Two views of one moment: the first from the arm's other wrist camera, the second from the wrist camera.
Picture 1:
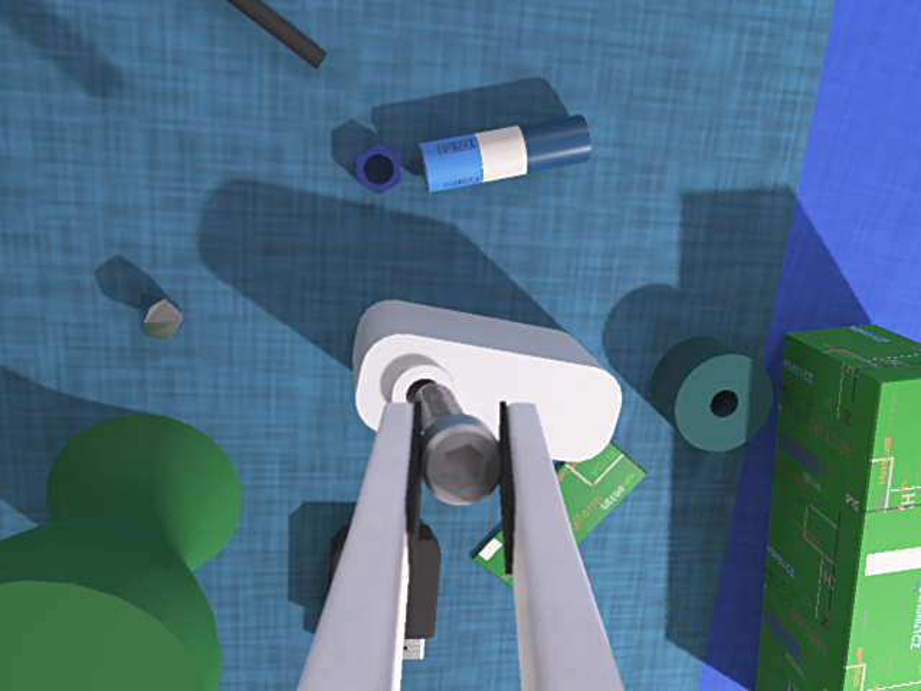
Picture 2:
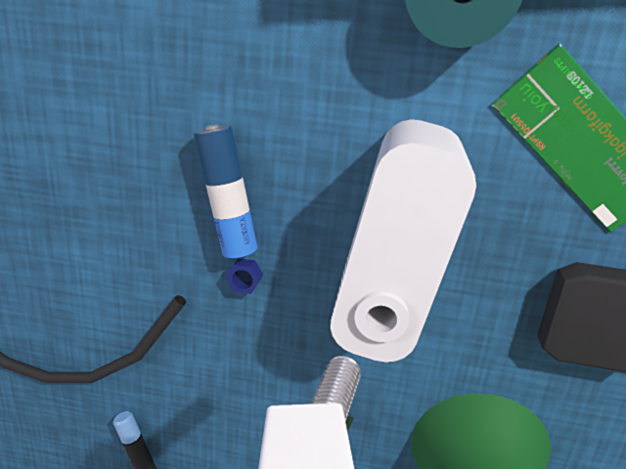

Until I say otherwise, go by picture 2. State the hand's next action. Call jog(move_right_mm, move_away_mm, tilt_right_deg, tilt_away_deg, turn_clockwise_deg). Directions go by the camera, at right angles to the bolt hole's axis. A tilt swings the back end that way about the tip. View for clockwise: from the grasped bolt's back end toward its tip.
jog(9.1, -1.3, 7, -1, 0)
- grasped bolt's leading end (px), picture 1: (434, 402)
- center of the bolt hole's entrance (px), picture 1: (424, 395)
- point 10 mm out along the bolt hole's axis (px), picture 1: (428, 409)
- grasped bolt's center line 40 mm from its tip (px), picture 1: (459, 456)
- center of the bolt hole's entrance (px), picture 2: (381, 319)
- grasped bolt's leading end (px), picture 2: (344, 369)
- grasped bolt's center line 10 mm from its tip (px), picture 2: (335, 392)
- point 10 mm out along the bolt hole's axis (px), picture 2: (380, 335)
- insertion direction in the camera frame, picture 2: [0.17, -0.38, 0.91]
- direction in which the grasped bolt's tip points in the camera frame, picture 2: [0.28, -0.37, 0.89]
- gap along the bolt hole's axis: 28.2 mm
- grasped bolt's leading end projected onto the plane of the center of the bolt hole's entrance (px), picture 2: (353, 318)
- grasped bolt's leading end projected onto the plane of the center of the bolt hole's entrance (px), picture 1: (421, 364)
